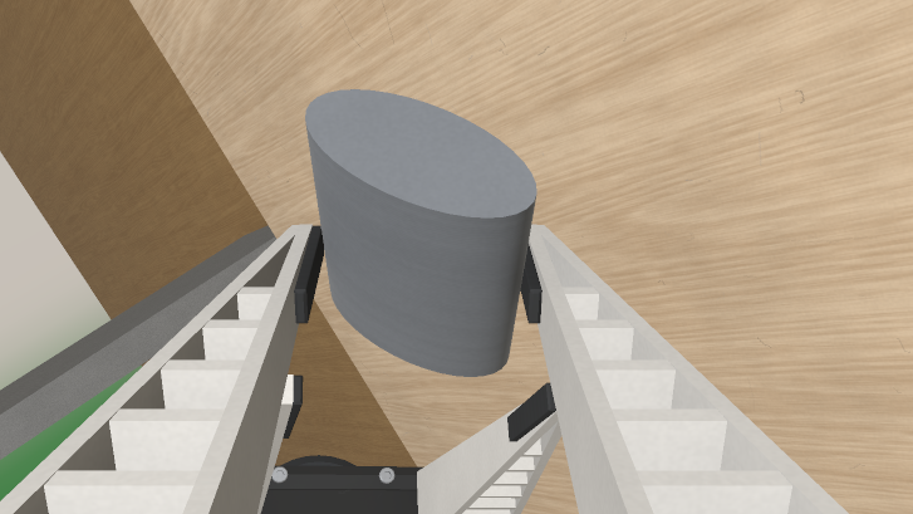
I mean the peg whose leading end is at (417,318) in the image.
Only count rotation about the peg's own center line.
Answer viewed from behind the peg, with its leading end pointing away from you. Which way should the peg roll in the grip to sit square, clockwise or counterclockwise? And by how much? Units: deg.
30.1° counterclockwise
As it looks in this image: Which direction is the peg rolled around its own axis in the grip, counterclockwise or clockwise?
Clockwise
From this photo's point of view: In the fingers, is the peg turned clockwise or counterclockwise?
Clockwise
